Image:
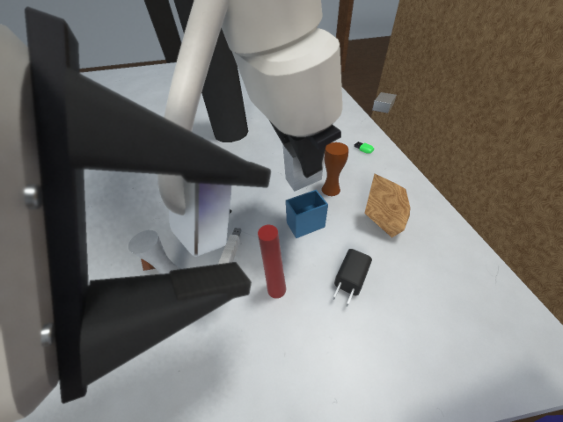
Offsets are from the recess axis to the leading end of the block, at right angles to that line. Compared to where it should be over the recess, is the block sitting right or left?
left
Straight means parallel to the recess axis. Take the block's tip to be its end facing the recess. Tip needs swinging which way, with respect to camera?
Toward the camera.
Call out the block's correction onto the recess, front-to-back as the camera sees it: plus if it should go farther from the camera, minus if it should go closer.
-6.6 mm
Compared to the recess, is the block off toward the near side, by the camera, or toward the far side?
Toward the far side, 6.6 mm.
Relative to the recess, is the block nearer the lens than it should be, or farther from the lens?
Farther
